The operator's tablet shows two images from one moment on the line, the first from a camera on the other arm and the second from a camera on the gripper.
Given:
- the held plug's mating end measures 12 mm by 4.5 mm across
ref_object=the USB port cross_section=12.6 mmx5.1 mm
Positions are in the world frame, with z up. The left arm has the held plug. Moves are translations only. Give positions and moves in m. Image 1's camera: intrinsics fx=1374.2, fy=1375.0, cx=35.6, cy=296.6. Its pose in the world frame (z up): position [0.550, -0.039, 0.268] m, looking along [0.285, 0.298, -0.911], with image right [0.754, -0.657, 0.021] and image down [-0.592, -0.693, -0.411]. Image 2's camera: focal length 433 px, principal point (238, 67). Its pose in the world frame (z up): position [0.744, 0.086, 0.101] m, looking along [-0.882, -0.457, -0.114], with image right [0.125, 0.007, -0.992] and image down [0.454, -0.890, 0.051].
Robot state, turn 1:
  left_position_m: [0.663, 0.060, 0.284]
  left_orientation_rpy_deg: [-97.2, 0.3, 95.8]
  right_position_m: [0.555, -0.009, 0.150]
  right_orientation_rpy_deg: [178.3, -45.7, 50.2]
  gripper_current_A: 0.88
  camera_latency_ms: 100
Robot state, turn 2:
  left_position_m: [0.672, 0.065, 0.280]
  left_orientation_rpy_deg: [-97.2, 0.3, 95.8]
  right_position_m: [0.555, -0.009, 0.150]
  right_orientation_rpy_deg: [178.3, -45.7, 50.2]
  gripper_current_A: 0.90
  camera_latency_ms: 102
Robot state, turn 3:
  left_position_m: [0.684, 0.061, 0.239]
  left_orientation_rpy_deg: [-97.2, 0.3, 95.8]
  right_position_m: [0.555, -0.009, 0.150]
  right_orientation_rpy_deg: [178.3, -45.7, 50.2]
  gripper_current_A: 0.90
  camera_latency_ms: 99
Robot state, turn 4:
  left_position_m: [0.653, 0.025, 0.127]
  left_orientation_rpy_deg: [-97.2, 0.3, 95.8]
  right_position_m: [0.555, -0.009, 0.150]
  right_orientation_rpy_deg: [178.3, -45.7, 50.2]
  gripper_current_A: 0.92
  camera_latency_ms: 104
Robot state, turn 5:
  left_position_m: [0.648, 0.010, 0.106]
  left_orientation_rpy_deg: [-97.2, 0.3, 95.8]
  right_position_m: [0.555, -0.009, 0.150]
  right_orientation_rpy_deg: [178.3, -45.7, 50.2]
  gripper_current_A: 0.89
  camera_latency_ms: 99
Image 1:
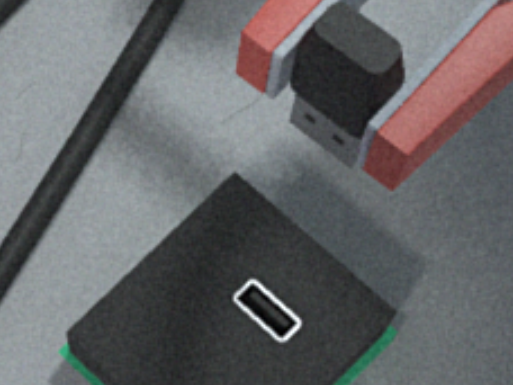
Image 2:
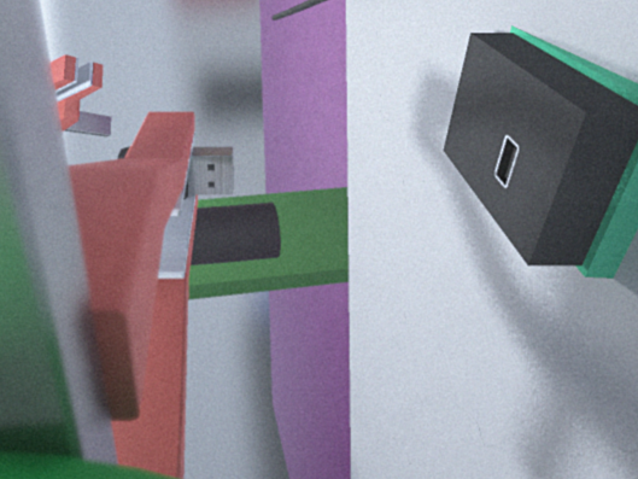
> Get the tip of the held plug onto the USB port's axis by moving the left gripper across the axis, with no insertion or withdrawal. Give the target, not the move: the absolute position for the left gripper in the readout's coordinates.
[0.644, 0.010, 0.105]

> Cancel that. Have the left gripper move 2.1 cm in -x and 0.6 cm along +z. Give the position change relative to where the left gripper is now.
[-0.021, 0.000, 0.006]

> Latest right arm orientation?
[178.3, -45.7, 50.2]
